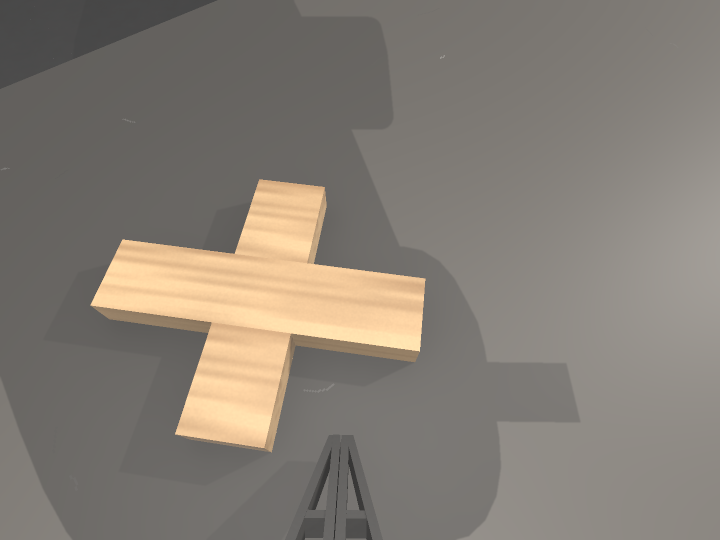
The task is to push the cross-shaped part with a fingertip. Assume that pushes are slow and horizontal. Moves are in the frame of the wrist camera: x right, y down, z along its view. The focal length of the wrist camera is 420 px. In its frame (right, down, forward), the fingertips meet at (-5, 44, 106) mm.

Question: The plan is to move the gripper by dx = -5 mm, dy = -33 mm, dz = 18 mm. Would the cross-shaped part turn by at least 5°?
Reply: Yes.
